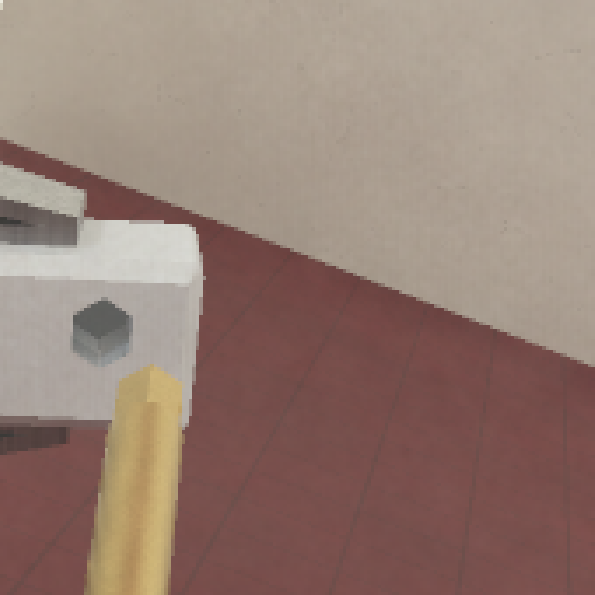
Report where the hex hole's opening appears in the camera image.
x=102, y=334
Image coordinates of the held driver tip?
x=150, y=398
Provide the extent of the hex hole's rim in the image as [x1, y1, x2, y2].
[71, 300, 133, 367]
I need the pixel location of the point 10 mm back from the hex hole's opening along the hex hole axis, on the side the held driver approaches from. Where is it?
x=104, y=365
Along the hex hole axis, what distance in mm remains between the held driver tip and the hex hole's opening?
29 mm
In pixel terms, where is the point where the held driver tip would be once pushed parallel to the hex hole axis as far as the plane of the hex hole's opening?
x=141, y=306
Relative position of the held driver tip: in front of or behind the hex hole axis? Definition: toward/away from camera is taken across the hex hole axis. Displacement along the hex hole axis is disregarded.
in front
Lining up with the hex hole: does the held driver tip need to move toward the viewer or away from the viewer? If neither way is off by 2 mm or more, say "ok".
away
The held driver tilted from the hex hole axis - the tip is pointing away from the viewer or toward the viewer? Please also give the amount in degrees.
toward, 2 degrees
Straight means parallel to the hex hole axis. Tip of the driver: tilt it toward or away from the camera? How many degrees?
Away, 2°
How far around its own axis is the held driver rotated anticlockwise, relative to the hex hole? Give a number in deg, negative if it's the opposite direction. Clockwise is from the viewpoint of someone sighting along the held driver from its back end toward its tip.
2
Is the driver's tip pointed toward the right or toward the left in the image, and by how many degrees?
Toward the right, 5°
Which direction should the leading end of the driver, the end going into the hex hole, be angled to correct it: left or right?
left
